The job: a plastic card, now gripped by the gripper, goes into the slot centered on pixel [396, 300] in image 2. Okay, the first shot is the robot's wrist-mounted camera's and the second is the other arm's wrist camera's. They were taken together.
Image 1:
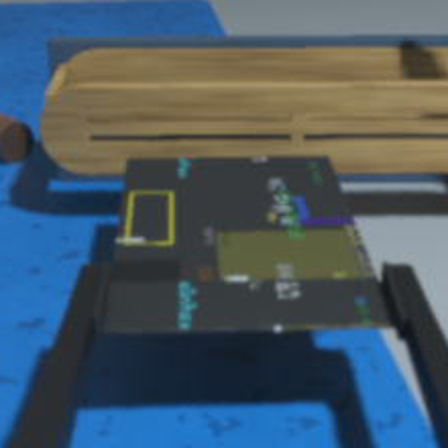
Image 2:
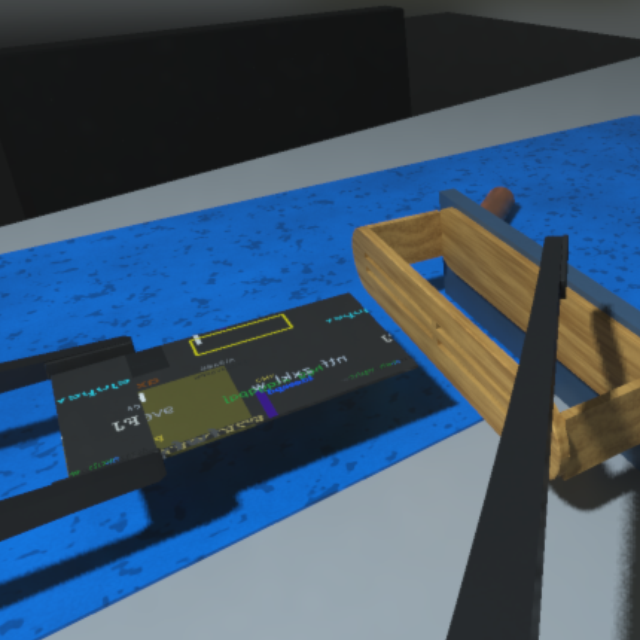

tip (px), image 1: (227, 158)
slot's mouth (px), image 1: (190, 138)
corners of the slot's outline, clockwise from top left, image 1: (89, 135), (290, 134), (290, 142), (90, 143)
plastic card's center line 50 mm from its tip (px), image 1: (239, 242)
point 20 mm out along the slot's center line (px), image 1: (189, 165)
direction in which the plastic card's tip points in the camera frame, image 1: [-0.04, -0.48, 0.88]
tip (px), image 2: (381, 326)
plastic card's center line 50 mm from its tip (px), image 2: (212, 379)
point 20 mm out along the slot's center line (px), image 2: (337, 316)
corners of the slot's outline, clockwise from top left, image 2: (366, 266), (432, 333), (432, 340), (366, 271)
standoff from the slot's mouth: 9.5 mm
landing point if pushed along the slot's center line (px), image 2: (409, 318)
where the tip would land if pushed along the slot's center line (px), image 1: (226, 145)
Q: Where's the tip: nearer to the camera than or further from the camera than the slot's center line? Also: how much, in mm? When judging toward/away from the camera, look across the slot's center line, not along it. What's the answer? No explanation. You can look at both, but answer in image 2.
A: nearer, 7.5 mm
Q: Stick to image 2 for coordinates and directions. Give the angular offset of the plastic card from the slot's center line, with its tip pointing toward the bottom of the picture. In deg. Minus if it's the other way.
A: -1
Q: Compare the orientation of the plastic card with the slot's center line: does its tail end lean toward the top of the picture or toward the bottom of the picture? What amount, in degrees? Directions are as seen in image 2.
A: down, 1°
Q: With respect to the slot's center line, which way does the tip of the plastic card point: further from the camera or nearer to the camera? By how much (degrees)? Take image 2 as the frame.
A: further, 1°
